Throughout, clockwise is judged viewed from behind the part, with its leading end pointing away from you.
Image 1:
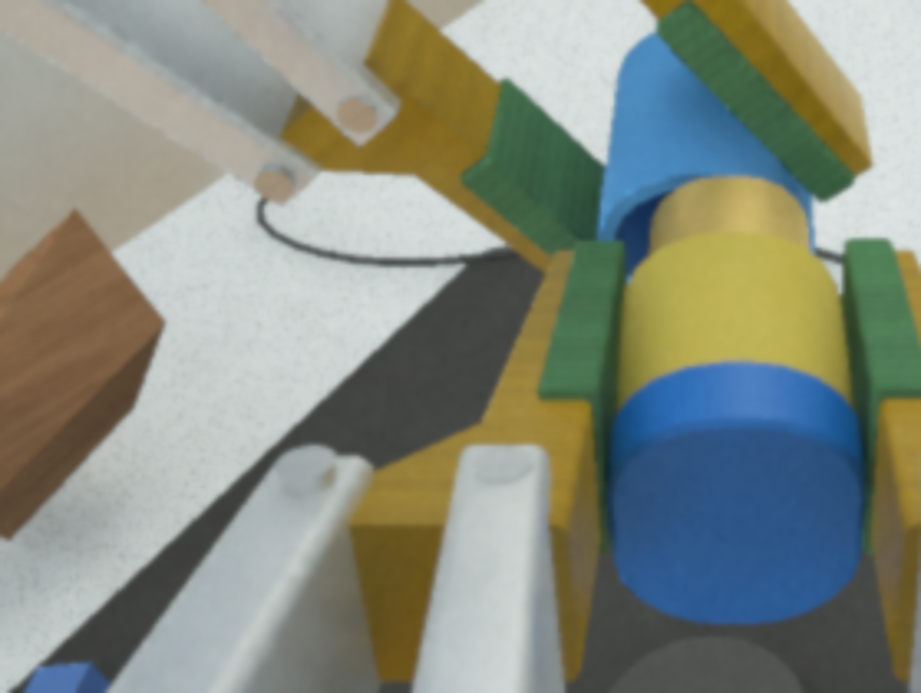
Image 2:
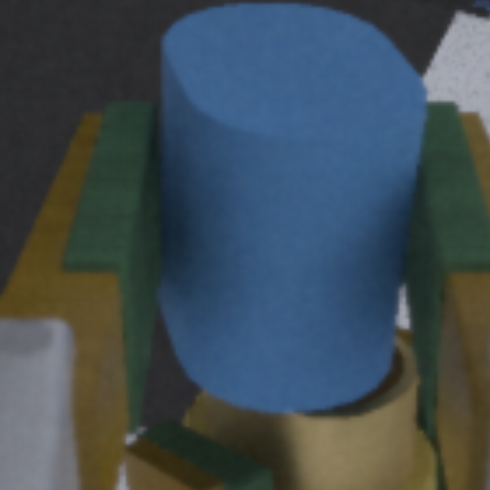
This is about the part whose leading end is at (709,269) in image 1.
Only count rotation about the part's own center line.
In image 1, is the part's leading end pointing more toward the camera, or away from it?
Toward
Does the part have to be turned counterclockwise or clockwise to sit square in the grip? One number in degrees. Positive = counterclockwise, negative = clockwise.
-16
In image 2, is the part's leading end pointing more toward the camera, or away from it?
Away
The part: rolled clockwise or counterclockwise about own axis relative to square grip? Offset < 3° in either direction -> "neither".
Counterclockwise
